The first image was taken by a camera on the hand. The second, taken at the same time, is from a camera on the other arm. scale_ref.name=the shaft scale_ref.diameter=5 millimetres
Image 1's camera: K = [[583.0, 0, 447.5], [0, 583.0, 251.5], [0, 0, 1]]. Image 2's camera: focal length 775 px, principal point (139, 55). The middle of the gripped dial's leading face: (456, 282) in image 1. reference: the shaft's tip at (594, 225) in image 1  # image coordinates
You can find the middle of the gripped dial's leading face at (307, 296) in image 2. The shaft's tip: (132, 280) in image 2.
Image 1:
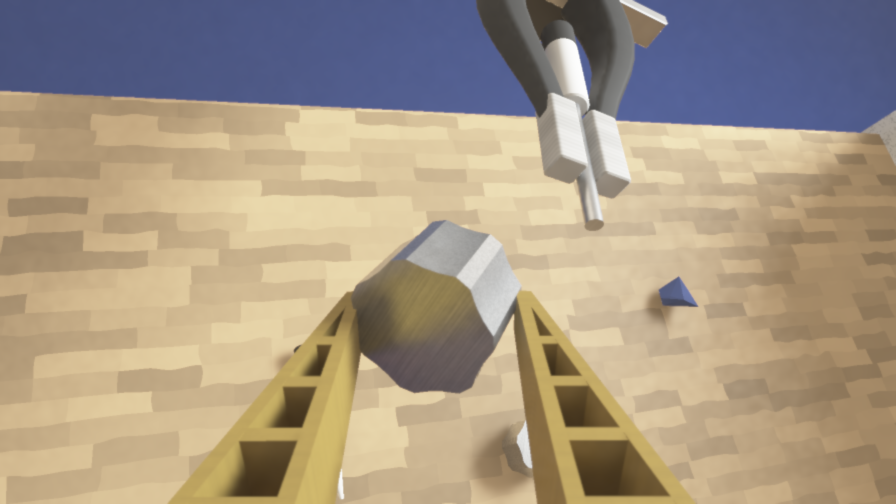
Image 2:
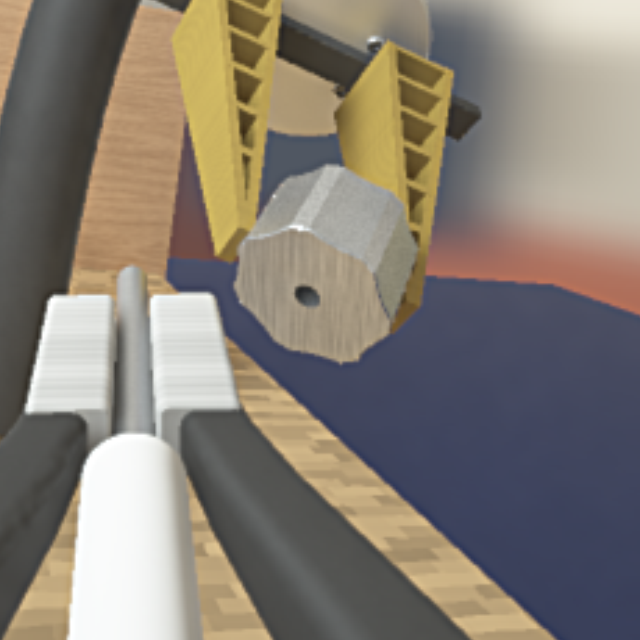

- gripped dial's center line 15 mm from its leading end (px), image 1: (432, 312)
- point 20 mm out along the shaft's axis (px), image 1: (606, 289)
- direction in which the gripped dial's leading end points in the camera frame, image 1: [0.35, -0.39, 0.85]
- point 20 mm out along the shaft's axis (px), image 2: (132, 233)
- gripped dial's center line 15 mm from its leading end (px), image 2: (330, 251)
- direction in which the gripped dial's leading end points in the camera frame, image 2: [-0.49, 0.39, -0.77]
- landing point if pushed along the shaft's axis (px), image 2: (333, 351)
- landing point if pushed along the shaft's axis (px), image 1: (455, 219)

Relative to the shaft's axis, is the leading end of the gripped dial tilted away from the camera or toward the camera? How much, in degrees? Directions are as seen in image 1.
31.6° away

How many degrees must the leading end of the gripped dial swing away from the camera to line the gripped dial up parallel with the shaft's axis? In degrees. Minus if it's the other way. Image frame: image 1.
-31.6

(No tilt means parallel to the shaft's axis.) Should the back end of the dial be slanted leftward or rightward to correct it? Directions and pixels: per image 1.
It should be slanted rightward.

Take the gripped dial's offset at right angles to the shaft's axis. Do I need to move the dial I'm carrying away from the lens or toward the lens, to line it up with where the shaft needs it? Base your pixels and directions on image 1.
I need to move it away from the lens.

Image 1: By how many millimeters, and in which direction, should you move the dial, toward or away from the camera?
8.7 mm away from the camera

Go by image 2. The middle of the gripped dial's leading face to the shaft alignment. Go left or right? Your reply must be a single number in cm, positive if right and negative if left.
-2.95

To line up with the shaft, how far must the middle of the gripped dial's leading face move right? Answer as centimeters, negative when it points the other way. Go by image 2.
-2.95
